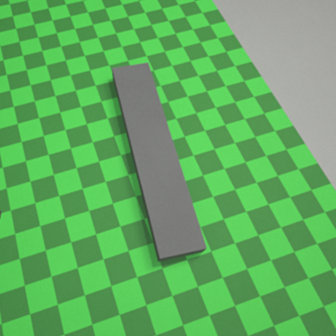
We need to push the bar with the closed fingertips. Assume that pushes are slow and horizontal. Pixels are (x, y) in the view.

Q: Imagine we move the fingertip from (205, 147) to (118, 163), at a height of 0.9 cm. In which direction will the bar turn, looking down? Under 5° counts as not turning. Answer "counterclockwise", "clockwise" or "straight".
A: clockwise
